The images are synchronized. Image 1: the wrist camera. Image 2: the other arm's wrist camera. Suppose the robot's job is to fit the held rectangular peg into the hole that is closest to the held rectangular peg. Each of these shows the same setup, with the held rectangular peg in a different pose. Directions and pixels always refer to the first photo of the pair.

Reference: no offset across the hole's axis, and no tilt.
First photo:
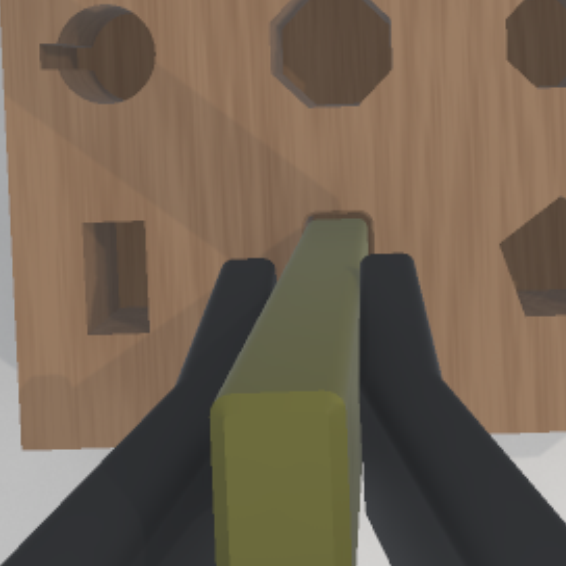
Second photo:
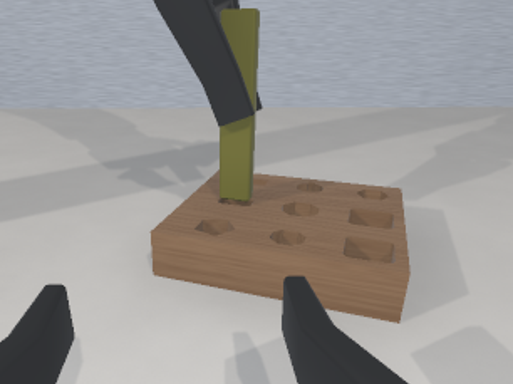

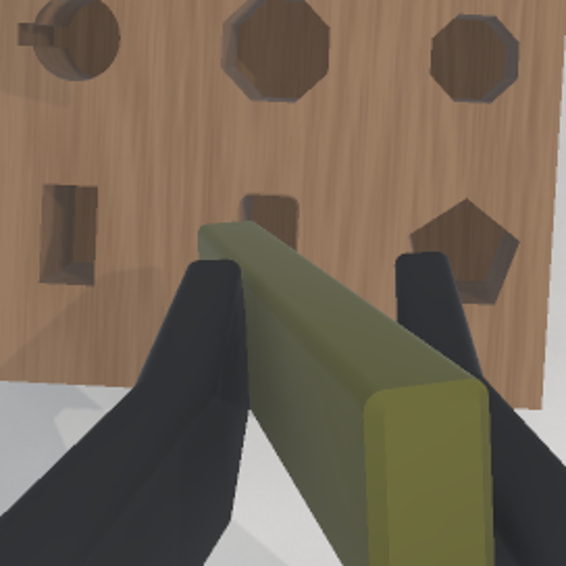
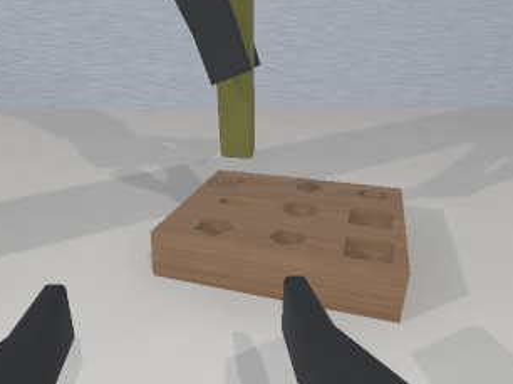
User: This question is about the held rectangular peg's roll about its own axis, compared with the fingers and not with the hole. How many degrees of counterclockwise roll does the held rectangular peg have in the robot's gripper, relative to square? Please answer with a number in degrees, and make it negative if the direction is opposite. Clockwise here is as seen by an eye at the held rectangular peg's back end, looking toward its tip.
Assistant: 0

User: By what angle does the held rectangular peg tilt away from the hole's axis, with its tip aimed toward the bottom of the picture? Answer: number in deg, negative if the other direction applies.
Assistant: 1

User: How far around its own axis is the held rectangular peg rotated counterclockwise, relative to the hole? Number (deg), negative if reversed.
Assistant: 5

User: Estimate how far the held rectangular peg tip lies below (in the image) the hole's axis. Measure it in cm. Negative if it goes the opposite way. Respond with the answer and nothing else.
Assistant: 0.02
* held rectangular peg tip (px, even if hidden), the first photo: [229, 275]

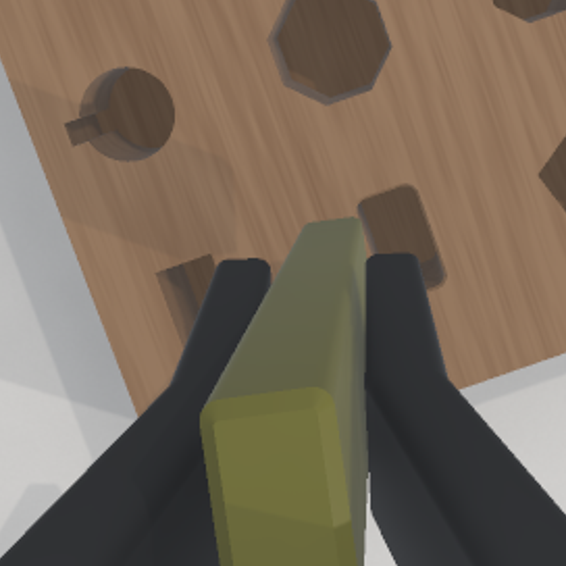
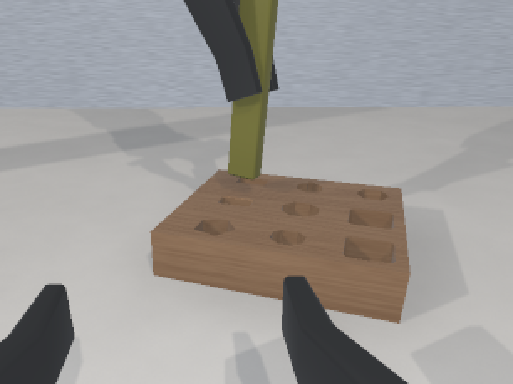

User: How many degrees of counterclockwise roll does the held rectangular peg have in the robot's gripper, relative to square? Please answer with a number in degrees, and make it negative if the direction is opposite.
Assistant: 6

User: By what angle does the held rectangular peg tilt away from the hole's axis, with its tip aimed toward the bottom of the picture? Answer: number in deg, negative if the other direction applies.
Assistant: 3

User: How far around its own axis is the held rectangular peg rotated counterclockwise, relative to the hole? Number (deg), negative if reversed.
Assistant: -12

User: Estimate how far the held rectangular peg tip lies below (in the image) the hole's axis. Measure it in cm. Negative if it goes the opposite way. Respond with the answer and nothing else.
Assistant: 0.22
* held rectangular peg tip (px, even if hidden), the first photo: [338, 272]
